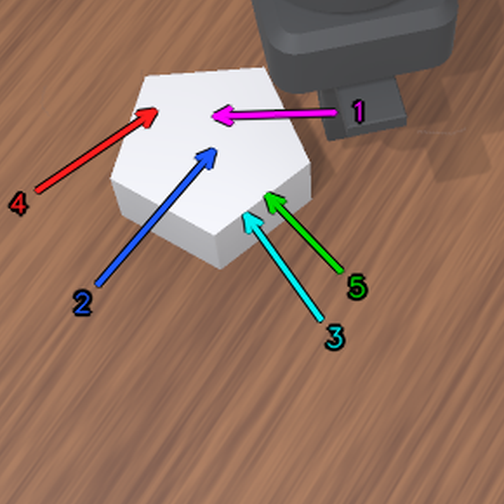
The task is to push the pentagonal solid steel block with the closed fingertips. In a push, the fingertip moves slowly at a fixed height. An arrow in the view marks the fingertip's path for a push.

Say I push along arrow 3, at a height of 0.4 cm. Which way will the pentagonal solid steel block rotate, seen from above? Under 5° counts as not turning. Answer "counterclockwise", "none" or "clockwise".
none

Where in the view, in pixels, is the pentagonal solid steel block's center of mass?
(212, 161)

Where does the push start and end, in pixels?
From (320, 319) to (246, 215)
